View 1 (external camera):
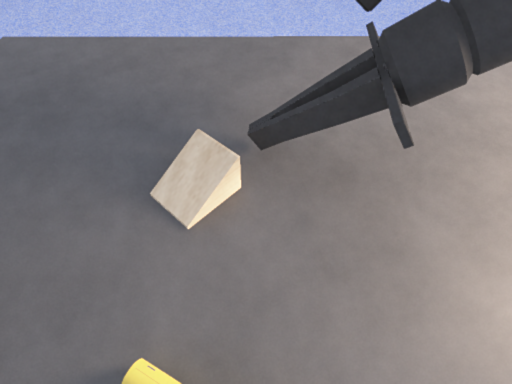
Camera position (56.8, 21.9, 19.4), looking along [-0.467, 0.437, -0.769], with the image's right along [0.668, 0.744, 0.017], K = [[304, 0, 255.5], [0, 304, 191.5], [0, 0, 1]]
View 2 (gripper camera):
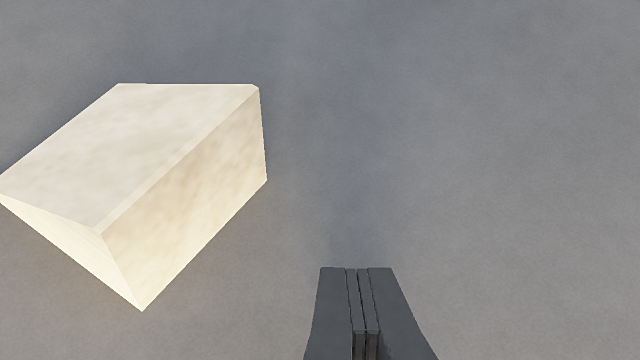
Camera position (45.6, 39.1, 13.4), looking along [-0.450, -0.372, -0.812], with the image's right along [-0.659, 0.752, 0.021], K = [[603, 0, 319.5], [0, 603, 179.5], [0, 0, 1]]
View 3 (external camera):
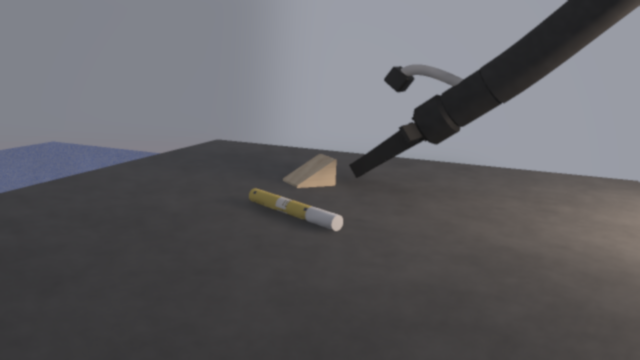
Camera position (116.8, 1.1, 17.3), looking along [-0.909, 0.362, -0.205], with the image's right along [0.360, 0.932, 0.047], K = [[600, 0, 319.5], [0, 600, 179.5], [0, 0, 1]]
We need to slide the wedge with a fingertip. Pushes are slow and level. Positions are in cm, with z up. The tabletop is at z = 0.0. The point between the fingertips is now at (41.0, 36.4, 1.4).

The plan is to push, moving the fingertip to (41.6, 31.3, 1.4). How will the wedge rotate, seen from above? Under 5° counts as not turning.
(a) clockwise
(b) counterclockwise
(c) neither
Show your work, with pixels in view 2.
The push goes from (354, 313) to (175, 195).
In view 2, it goes mostly left.
The center of mass is at (141, 174). Projected to the push's height, it's at (139, 170).
The push's line passes through the center of mass.
Pushing left, through the center of mass, slides it with almost no turn.
Answer: c
